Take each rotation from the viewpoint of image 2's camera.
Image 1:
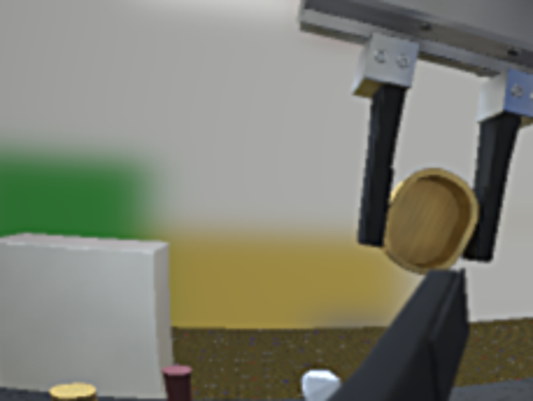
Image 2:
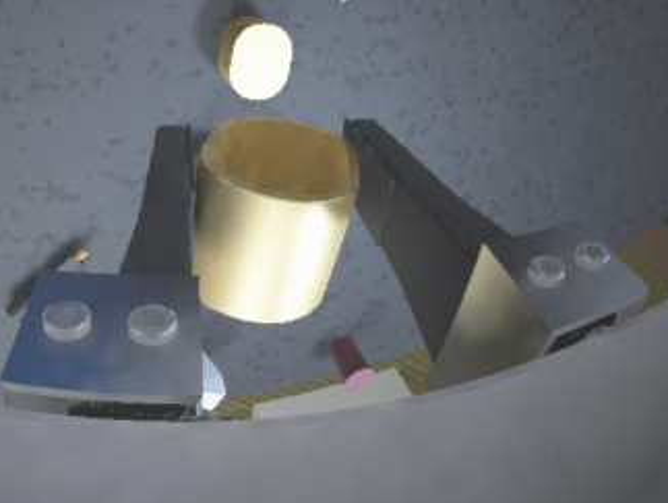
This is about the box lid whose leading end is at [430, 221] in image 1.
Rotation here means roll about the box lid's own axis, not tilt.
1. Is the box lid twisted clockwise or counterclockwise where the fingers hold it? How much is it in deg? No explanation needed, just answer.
clockwise, 18.8°
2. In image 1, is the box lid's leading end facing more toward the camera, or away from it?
toward
